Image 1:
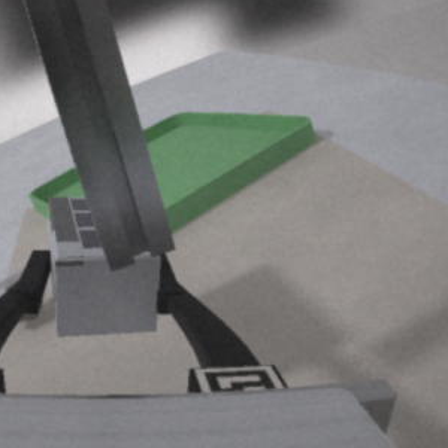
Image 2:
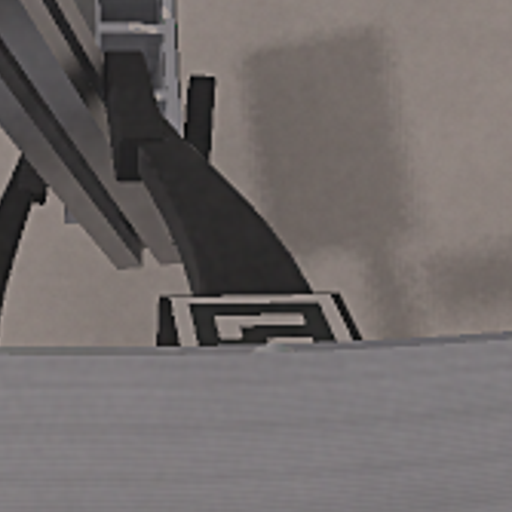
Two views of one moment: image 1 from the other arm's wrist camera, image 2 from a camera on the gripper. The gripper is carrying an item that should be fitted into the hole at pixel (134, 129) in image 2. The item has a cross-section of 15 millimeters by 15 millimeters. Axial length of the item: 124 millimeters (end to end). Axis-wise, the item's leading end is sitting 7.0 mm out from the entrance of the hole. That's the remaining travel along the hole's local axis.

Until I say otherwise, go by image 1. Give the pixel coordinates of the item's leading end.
(137, 249)

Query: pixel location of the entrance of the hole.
(109, 238)

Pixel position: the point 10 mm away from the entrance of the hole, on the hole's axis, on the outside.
(109, 204)

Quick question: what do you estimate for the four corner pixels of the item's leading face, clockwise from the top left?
(102, 248), (160, 229), (176, 249), (111, 272)

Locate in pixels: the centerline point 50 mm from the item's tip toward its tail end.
(72, 35)

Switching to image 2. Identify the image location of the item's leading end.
(150, 234)

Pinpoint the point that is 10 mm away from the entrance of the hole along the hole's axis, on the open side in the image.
(137, 110)

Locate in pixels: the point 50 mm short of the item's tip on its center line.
(85, 138)

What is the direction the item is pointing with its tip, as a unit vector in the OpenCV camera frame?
[0.22, 0.51, 0.83]

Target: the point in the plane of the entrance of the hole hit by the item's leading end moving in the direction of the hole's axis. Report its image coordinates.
(147, 245)

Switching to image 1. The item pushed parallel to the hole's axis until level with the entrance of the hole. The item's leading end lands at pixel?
(136, 277)

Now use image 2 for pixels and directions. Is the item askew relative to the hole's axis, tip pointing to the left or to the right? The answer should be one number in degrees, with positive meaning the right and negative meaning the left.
18

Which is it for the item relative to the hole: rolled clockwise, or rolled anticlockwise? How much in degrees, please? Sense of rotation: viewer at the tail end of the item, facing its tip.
0 deg

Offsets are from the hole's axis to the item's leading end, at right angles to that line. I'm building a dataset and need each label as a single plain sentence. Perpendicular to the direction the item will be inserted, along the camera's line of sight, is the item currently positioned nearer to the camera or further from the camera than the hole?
It is positioned nearer to the camera.

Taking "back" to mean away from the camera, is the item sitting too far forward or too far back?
too far forward

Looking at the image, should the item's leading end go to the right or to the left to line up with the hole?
Left

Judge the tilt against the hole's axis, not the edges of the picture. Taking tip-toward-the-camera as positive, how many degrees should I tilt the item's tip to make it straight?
4 degrees

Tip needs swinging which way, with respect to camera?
Toward the camera.

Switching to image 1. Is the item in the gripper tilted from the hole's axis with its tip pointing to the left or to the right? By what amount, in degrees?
Right, 18 deg
